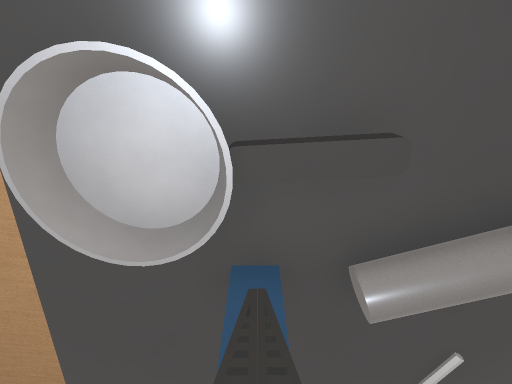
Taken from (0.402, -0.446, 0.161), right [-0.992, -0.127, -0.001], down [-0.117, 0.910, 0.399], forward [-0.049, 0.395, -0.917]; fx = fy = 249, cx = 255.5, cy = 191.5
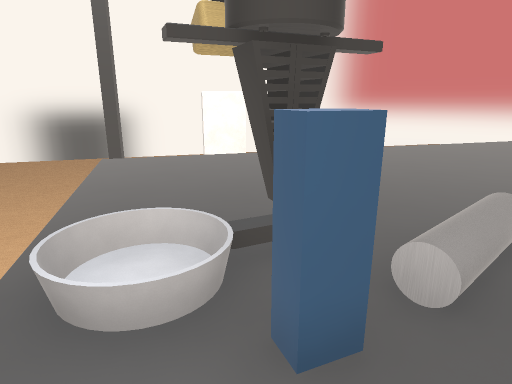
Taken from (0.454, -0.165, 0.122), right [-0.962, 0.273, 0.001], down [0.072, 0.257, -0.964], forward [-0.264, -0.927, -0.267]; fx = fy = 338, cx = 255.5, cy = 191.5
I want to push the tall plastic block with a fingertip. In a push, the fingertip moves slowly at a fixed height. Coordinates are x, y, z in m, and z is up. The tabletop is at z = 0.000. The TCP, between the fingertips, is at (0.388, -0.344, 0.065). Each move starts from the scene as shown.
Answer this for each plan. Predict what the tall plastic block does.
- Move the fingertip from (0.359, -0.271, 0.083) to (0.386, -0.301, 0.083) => It starts to tip over.
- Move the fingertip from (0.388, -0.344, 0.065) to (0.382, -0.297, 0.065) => It starts to tip over.
